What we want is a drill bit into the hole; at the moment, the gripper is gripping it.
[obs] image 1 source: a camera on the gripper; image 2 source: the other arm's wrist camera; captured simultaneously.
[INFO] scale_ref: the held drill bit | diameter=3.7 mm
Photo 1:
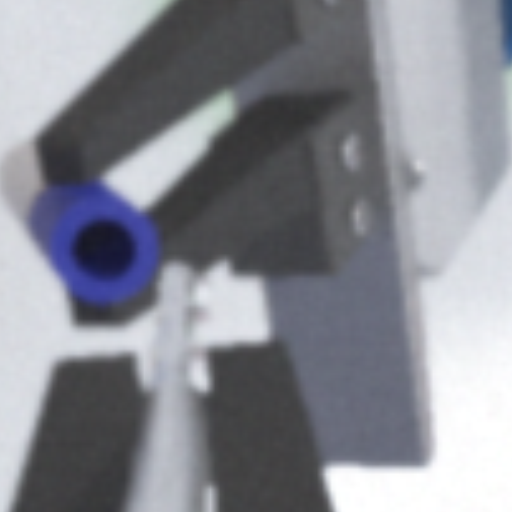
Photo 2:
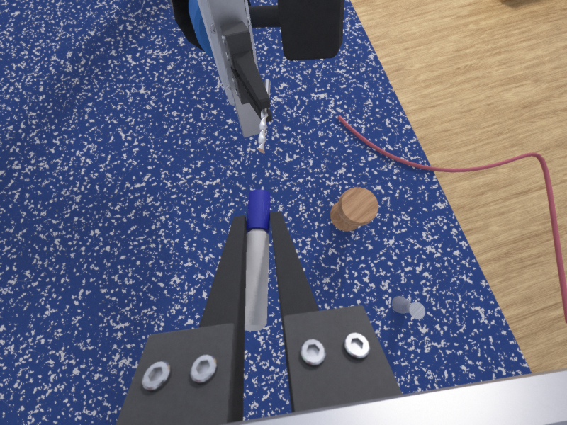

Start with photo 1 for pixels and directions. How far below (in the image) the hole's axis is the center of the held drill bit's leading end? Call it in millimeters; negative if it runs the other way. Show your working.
Leading end at (187, 280), hole at (104, 249)
Gap along the axis ≈ 18.8 mm
Pushed straight in, it lands at (142, 239)
Its miss has a component of 8.0 px toward the top of the picture
Scale that way ≈ 12.18 px/mm
Offset = 8.0 / 12.18 = 0.7 mm
Answer: -0.7

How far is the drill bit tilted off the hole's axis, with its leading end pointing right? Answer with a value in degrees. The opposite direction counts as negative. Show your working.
Leading end at (187, 280)
30 mm back along its center line: (176, 403)
If it were straight, that would be at (297, 379)
The difference has a component of 119.1 px left
At about 18.47 px/mm, that's 119.1 / 18.47 = 6.4 mm
Its tail end leans asin(6.4 / 30) = 12° that way, so its leading end points right
Answer: 12

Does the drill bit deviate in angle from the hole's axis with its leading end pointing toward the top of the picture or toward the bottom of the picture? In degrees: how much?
2° up
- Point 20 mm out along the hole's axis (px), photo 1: (147, 295)
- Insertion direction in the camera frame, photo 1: [-0.34, -0.22, 0.92]
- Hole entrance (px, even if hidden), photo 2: (259, 194)
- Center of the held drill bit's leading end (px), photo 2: (261, 150)
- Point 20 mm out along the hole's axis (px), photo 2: (261, 152)
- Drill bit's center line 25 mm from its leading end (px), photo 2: (264, 115)
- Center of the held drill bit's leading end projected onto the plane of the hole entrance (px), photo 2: (259, 190)

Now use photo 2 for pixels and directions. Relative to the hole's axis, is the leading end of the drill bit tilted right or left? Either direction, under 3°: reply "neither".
neither
